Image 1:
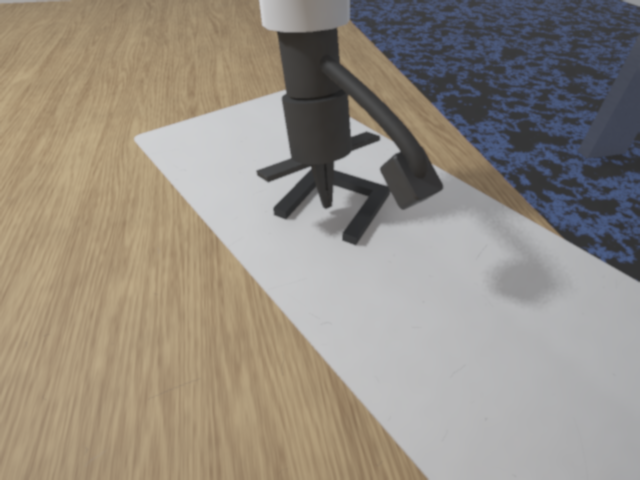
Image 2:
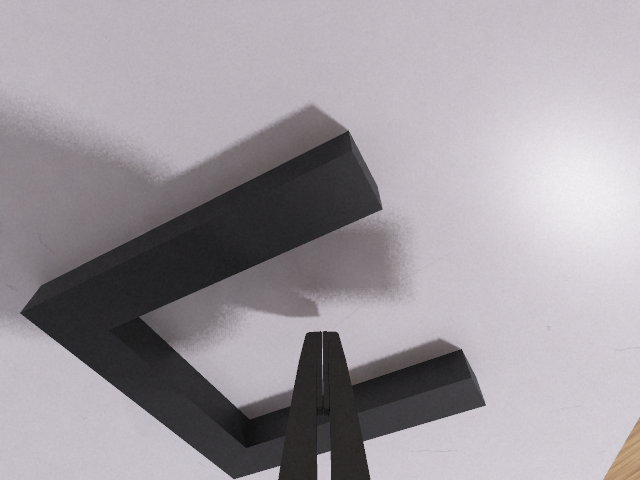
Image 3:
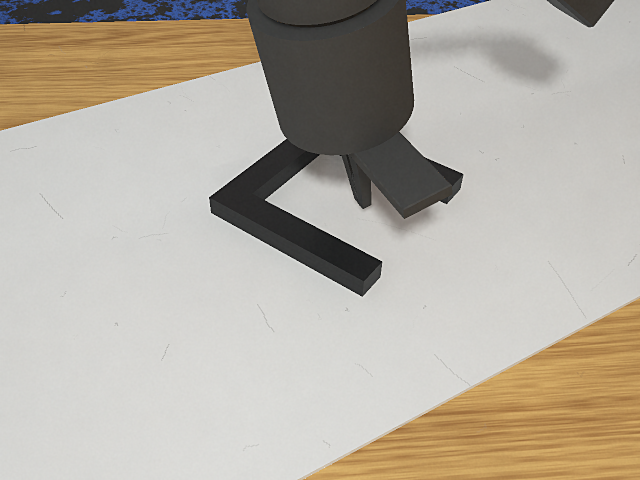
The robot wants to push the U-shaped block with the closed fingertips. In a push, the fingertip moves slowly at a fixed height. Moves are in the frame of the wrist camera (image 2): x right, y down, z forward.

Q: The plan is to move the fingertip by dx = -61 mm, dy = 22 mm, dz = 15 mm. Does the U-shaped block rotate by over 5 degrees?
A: No.

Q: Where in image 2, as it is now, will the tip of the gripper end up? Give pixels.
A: (127, 396)

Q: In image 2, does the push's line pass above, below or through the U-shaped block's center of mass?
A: Through it
